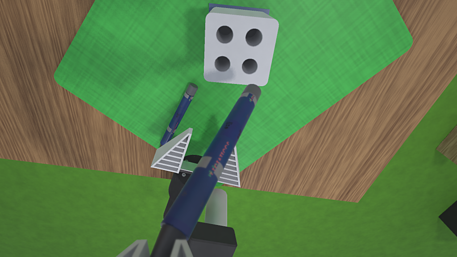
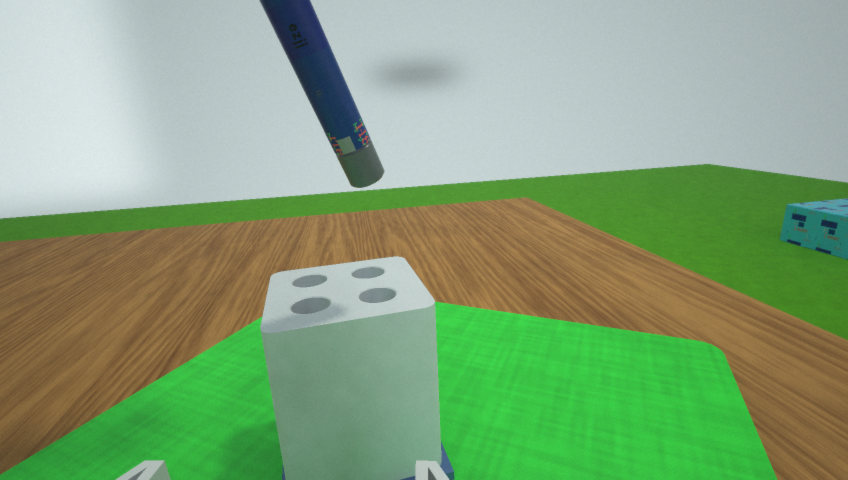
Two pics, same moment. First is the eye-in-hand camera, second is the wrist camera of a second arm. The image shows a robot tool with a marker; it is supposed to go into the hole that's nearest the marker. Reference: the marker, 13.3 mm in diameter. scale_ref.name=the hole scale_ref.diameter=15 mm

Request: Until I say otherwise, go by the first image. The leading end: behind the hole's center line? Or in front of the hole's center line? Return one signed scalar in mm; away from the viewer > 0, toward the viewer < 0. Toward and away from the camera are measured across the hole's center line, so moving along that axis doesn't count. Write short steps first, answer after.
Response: The first image: leading end at (253,90), hole at (249,66)
The second image: leading end at (368,179), hole at (377,294)
Let g be the gap along the axis, d the offset away from the first image's camera, and s the offset to the right in the first image
s ≈ -2.2 mm
In the first image it looks 18.3 mm out along the axis: 0.31 g + 0.95 d + 0.02 s = 18.3
In the second image it looks 41.1 mm out along the axis: 0.91 g - 0.35 d + 0.2 s = 41.1
Solving: g = 47.2 mm, d = 3.9 mm
=> +3.9
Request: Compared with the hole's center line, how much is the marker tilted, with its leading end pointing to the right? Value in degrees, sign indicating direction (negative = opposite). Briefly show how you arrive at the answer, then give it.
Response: Leading end at (253,90)
50 mm back along its center line: (230,132)
If it were straight, that would be at (262,124)
The difference has a component of 33.4 px to the left
At about 1.67 px/mm, that's 33.4 / 1.67 = 20.0 mm
Its tail end leans asin(20.0 / 50) = 24° that way, so its leading end points to the right
=> +24
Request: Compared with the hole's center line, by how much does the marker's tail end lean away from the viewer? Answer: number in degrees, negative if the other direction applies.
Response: +3
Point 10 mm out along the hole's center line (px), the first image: (250,69)
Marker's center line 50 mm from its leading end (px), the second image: (302,37)
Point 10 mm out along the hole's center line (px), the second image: (375,271)
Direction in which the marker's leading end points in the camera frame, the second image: [0.33, 0.79, 0.52]
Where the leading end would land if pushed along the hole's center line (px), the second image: (378,299)
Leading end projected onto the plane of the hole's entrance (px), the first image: (248,71)
